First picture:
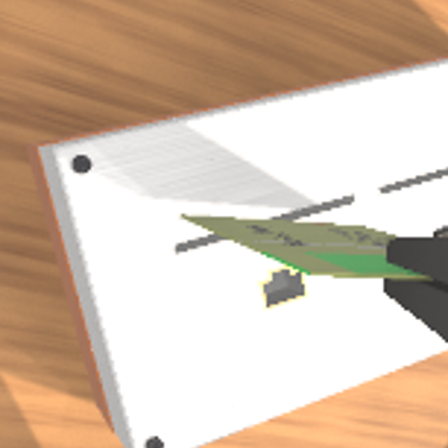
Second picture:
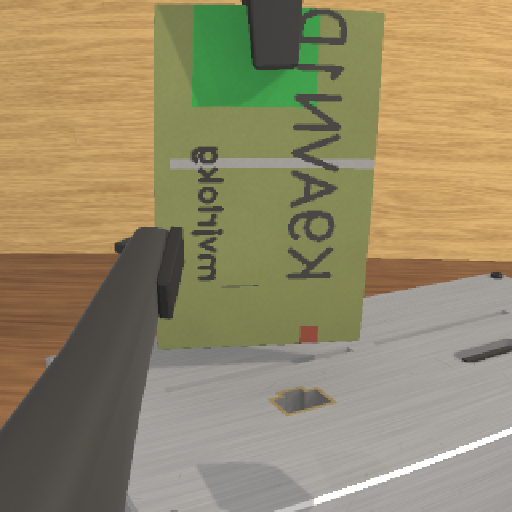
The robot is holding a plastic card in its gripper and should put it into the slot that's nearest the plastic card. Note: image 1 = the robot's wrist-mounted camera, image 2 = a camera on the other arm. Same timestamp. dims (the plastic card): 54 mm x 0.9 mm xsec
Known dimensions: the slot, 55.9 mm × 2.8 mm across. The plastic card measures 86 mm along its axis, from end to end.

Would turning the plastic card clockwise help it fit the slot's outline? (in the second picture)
No.
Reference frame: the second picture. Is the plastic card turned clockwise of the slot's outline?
Yes.
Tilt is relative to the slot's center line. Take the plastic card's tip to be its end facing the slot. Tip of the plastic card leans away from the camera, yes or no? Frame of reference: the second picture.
Yes
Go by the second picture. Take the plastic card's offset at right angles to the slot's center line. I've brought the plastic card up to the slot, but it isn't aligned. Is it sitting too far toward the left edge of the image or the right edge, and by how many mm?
The left edge, 1 mm
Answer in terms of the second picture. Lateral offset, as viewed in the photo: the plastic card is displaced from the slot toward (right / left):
Left
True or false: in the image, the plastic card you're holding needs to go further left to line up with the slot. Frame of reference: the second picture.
False
